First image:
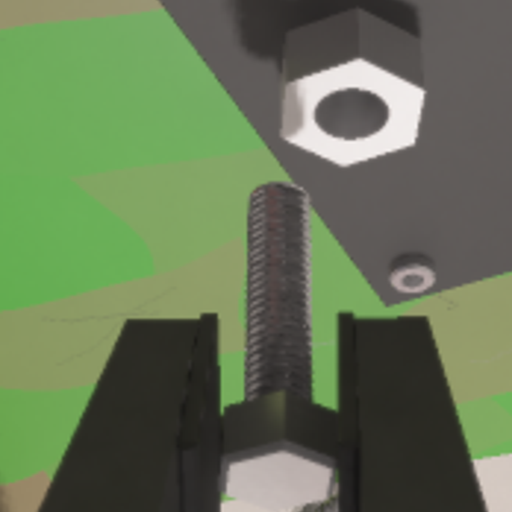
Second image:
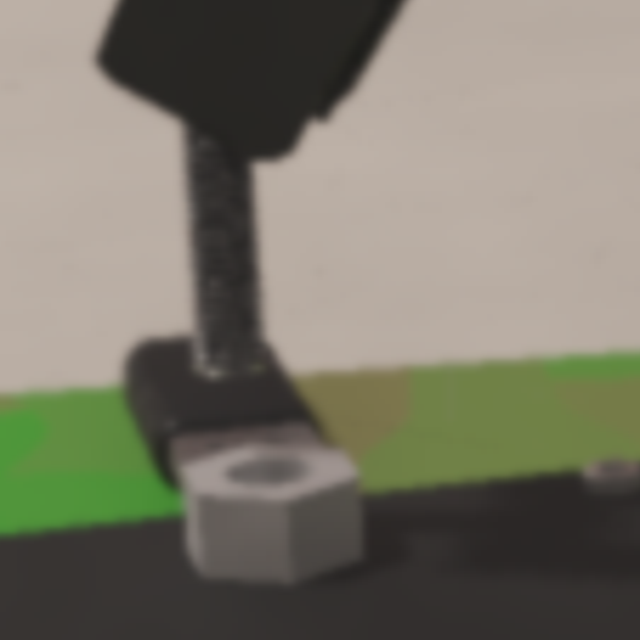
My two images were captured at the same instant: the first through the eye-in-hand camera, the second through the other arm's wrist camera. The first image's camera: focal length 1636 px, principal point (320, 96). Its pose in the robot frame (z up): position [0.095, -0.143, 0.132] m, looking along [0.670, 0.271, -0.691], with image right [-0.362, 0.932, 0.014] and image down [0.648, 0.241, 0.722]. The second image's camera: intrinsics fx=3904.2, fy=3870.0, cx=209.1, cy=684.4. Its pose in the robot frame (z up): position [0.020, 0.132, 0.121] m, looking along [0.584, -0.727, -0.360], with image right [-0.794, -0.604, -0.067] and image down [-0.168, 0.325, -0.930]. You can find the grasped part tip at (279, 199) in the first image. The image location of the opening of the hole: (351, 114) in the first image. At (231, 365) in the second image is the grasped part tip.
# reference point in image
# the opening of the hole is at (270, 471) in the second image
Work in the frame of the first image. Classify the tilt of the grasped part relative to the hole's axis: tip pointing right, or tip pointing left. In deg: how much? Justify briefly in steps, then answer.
Tip at (279, 199)
20 mm back along its center line: (278, 380)
If it were straight, that would be at (278, 380)
The difference has a component of 0.0 px left
At about 11.83 px/mm, that's 0.0 / 11.83 = 0.0 mm
Its rear end leans asin(0.0 / 20) = 0° that way
Answer: 0°

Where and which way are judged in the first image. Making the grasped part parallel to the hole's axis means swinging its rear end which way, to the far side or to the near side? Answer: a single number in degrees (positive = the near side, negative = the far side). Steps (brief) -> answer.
If it were straight, the grasped part would be seen about 50° from end-on
It's seen about 50° from end-on
Its rear end leans 50 - 50 = 0°
Answer: 0

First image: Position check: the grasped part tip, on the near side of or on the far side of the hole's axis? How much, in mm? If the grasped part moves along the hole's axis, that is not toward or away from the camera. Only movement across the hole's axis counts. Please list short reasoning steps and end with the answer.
The first image: tip at (279, 199), hole at (351, 114)
The second image: tip at (231, 365), hole at (270, 471)
Let g be the gap along the axis, d the offset away from the first image's camera, and s the offset to the right in the first image
s ≈ -6.9 mm
In the first image it looks 7.7 mm out along the axis: 0.73 g + 0.68 d + 0.02 s = 7.7
In the second image it looks -2.5 mm across the axis (right is positive): -0.96 d - 0.27 s = -2.5
Solving: g = 6.5 mm, d = 4.5 mm
Answer: 4.5 mm to the far side
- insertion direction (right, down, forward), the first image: [-0.01, -0.72, 0.69]
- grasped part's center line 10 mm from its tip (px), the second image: (223, 244)
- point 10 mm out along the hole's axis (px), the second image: (262, 349)
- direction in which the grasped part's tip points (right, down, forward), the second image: [0.07, 0.93, 0.36]
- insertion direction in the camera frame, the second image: [0.07, 0.93, 0.36]
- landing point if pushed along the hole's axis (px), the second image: (236, 443)
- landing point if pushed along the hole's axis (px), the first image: (279, 147)
